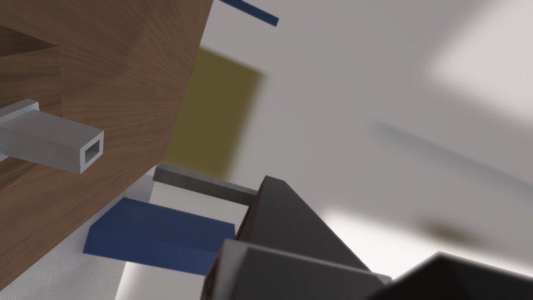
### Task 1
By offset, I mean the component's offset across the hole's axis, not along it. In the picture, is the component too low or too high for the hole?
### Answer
It's too low in the picture.
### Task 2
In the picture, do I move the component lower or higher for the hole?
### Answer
Move it higher in the picture.
